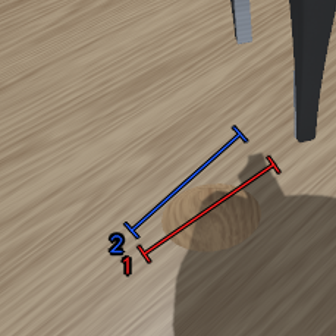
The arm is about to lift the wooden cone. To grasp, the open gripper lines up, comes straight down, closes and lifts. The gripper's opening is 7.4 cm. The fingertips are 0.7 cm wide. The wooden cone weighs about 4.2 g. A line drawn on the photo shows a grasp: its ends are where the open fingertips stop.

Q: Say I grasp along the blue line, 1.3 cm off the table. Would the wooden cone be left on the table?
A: Yes
